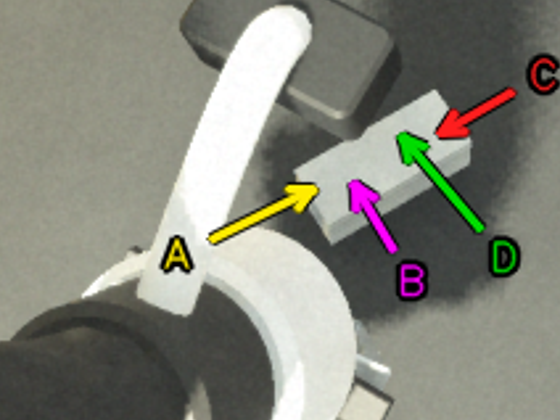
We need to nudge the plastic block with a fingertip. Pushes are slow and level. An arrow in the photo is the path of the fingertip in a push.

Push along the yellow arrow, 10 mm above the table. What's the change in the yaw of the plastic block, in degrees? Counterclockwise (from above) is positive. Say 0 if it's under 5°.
0
